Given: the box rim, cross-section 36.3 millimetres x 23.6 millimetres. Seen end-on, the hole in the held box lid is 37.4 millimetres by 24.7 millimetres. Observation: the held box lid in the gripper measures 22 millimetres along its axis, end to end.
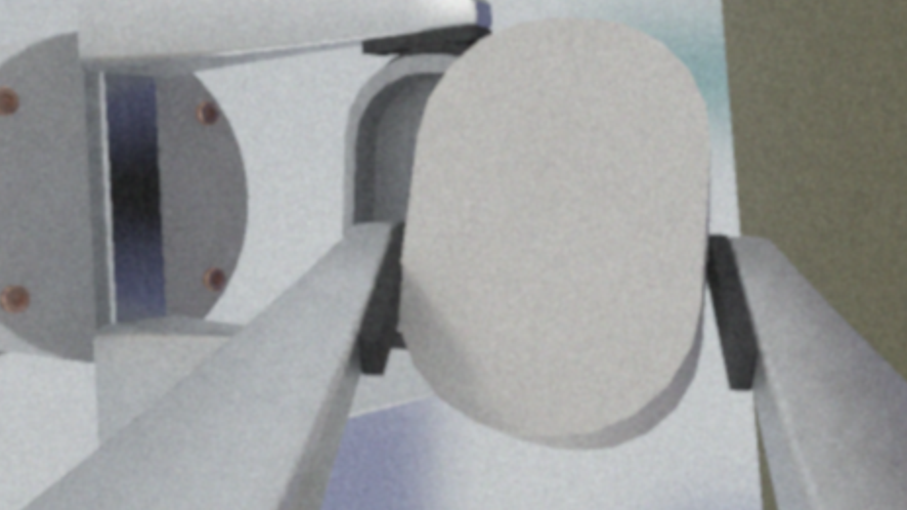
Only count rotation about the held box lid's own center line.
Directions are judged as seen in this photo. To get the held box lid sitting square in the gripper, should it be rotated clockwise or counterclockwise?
Counterclockwise
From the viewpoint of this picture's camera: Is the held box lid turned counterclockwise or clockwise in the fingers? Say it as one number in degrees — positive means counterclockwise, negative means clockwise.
-3
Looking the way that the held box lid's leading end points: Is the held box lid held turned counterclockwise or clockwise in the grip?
Clockwise
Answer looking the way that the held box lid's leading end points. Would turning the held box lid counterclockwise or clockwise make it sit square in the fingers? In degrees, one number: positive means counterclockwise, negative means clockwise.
3
